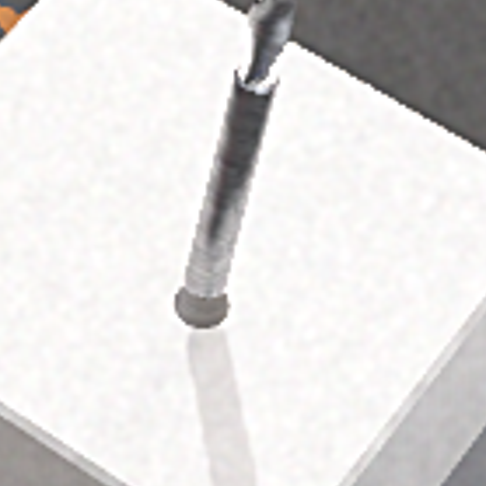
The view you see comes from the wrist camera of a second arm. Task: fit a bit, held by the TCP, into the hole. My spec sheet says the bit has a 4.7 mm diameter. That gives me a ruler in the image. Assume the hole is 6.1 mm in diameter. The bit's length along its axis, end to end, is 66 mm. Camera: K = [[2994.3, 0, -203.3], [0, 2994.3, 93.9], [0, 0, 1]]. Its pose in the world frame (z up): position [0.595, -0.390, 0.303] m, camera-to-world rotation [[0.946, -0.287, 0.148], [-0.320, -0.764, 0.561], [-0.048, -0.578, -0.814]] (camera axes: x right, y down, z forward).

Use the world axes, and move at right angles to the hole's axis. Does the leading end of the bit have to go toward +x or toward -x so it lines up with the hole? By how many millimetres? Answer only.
0 mm

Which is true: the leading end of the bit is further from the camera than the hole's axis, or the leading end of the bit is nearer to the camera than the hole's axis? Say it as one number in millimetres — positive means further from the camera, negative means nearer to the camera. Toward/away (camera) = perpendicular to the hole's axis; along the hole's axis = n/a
1

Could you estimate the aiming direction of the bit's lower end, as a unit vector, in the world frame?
[-0.22, -0.20, -0.96]

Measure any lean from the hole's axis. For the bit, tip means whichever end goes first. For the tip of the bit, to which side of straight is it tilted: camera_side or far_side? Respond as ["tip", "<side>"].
["tip", "camera_side"]

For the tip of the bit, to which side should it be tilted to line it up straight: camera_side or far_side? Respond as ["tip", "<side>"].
["tip", "far_side"]

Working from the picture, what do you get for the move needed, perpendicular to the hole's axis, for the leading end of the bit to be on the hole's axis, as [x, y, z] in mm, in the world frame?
[-0.3, -0.6, 0.0]

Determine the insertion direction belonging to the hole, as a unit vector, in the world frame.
[0.00, 0.00, -1.00]
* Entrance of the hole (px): [201, 304]
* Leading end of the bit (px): [203, 286]
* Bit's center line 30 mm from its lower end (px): [258, 72]
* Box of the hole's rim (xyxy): [173, 280, 230, 328]
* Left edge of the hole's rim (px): [173, 301]
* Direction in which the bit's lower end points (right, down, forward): [-0.10, 0.77, 0.63]
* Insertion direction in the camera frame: [0.05, 0.58, 0.81]
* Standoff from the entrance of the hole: 3 mm
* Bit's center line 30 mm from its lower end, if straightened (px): [222, 128]
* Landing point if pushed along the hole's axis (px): [202, 299]
